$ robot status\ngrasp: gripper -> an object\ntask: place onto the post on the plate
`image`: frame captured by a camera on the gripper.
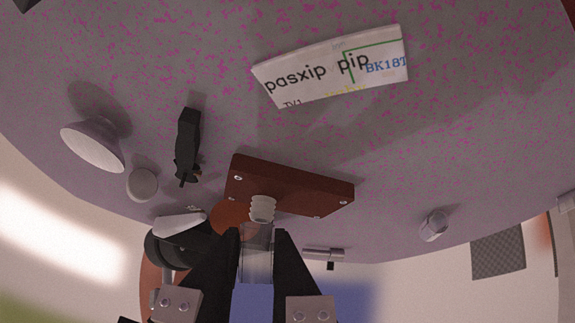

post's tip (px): [260, 221]
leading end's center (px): [257, 225]
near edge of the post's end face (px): [261, 218]
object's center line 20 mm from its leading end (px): [256, 260]
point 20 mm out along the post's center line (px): [255, 254]
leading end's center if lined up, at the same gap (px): [259, 227]
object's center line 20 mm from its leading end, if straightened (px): [252, 260]
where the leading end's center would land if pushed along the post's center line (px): [258, 218]

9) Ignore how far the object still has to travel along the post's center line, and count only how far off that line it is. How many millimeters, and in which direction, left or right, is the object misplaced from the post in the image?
1.2 mm, left

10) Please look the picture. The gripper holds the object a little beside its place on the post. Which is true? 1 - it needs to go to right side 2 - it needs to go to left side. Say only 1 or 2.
1

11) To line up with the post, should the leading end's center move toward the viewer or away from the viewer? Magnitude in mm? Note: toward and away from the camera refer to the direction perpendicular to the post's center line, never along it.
Can't tell exactly from this view: probably between 1.0 mm toward and 9.0 mm away. A closer look or another angle would help.

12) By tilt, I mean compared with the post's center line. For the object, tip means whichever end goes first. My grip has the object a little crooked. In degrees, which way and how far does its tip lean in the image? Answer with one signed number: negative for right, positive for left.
7.0°

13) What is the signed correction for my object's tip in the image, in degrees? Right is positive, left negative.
7.0°
